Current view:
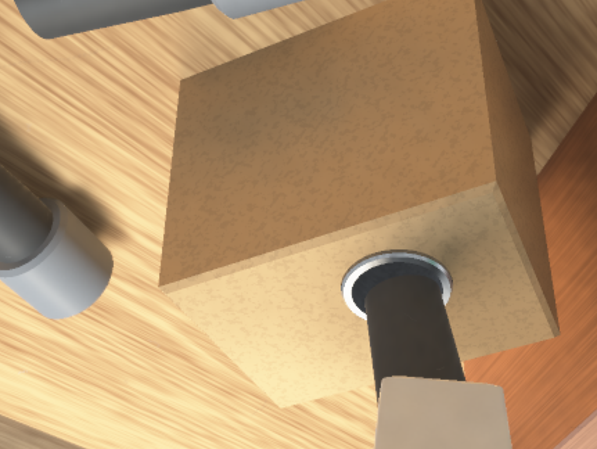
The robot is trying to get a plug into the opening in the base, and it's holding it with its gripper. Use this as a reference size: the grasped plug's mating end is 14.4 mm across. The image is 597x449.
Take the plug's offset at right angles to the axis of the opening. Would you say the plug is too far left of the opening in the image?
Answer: No
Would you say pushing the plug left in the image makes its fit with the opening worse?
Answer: No
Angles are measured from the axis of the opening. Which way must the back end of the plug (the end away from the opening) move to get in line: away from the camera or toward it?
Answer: Toward it
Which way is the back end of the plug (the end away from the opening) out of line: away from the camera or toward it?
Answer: Away from the camera
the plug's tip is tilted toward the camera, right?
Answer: yes
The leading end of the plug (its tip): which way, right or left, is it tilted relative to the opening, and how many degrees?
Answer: Left, 7°
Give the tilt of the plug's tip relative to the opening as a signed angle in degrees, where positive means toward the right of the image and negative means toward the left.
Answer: -7°
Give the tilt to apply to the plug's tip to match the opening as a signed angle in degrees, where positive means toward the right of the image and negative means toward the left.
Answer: +7°
